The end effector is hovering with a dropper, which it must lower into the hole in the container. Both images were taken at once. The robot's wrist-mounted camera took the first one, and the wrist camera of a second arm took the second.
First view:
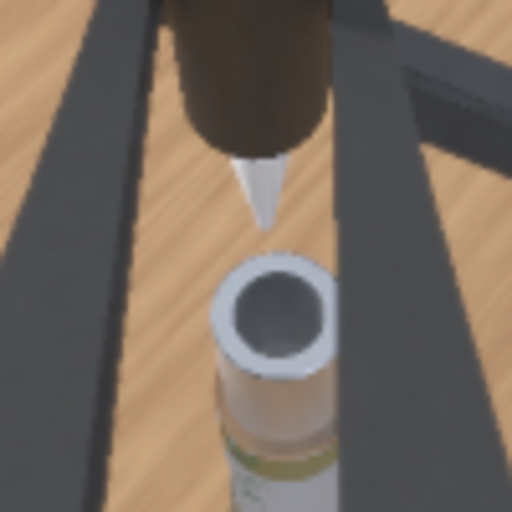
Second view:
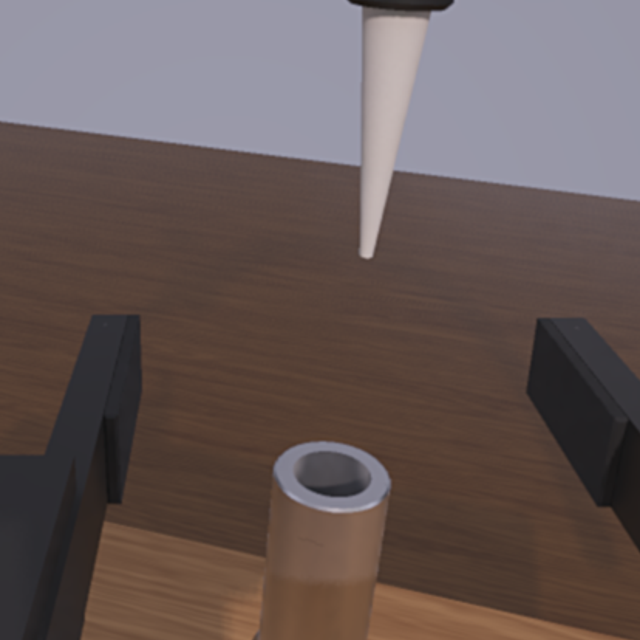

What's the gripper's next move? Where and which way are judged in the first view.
It's lined up and straight, so guide it straight in.
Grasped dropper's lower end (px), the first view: (265, 222)
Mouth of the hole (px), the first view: (279, 314)
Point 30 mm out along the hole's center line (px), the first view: (274, 245)
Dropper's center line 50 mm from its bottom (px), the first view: (251, 38)
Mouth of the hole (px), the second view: (332, 473)
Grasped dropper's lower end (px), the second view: (365, 255)
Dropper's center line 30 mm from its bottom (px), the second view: (390, 56)
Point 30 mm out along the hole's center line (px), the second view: (351, 314)
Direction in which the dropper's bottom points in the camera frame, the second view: [-0.06, 0.92, 0.38]
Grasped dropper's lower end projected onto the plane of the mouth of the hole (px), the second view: (338, 475)
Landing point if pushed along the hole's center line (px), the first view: (272, 319)

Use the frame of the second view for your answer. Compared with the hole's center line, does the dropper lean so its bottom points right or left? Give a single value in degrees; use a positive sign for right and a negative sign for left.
0
